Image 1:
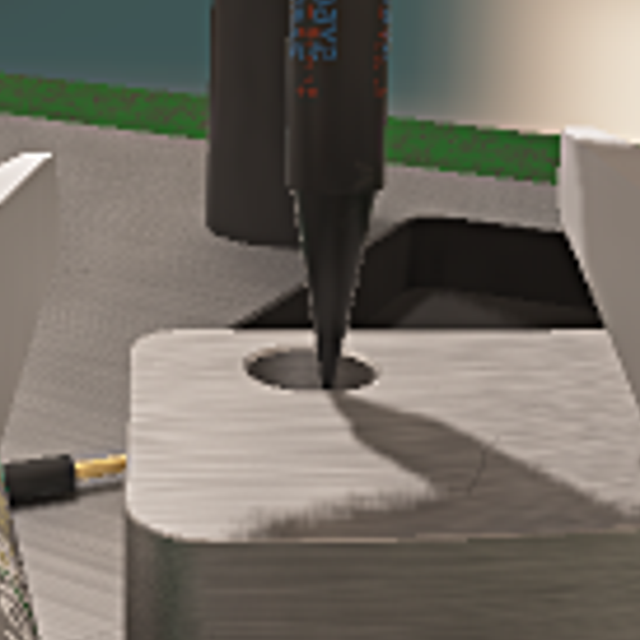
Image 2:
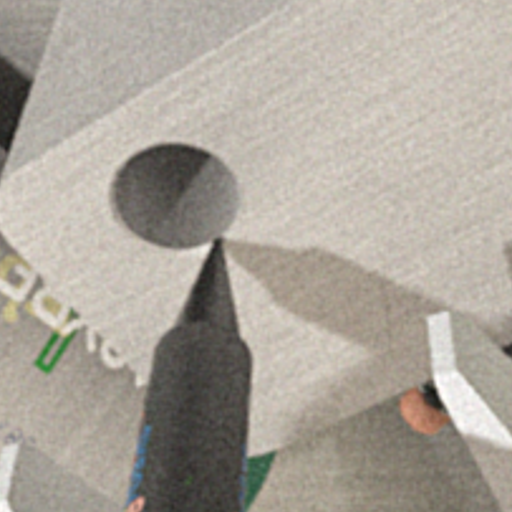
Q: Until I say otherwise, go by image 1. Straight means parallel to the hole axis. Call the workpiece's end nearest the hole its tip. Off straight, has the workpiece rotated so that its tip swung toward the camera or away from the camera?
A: Toward the camera
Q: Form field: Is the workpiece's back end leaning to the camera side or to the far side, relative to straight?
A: The back end leans 3° to the far side.
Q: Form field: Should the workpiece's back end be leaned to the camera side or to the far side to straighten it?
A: The back end should be leaned 3° to the camera side.
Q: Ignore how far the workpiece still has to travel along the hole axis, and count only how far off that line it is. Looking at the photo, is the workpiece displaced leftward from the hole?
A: No
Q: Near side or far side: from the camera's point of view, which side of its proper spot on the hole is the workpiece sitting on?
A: Near side
